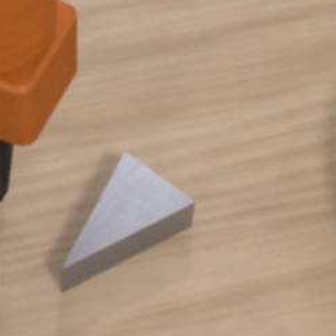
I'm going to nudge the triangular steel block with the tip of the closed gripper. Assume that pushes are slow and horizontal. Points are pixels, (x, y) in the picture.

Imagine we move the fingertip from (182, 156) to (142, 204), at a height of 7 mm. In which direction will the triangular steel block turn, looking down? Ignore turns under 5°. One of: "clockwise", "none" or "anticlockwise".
none
